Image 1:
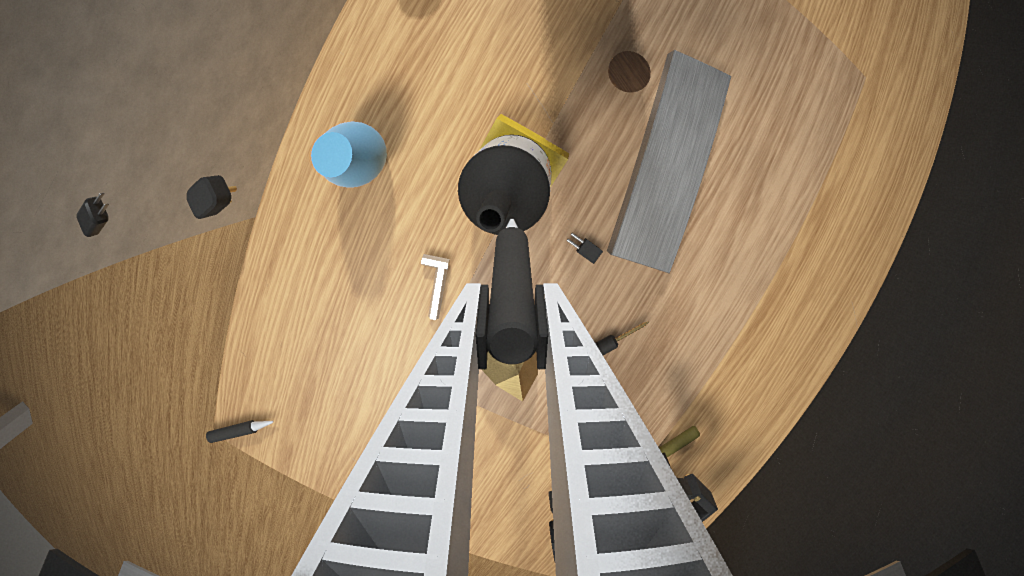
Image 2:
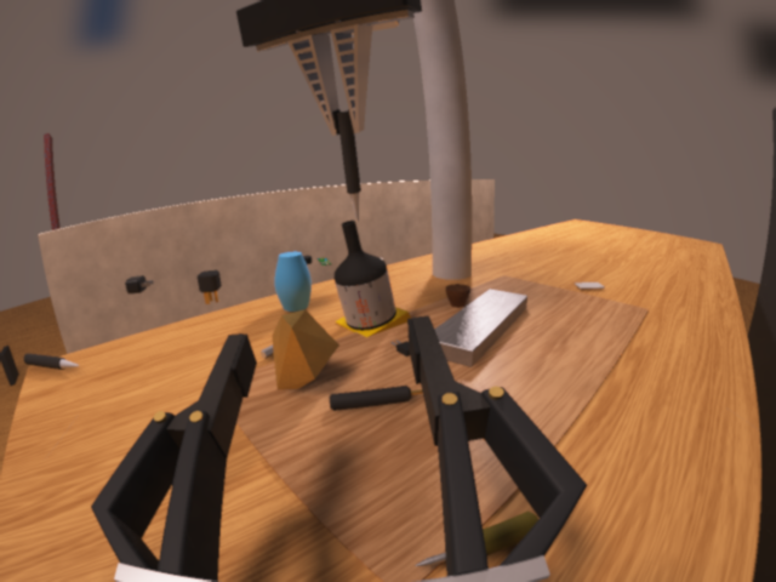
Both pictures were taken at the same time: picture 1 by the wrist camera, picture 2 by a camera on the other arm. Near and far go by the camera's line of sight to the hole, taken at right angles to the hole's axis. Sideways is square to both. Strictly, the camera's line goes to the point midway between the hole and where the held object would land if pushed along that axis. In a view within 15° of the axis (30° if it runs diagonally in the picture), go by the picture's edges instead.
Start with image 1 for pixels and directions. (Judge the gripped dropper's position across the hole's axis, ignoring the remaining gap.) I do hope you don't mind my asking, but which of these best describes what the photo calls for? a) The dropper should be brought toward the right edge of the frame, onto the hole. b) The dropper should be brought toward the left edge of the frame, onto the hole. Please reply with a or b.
b
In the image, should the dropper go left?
Yes
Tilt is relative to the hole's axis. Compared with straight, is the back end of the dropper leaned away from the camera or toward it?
Toward the camera
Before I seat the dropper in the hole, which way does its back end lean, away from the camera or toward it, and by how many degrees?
Toward the camera, by 2.8 degrees.
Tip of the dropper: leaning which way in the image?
Left
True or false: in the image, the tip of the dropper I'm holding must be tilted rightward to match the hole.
True
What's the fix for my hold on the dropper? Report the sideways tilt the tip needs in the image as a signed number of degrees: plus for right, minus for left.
5.2°
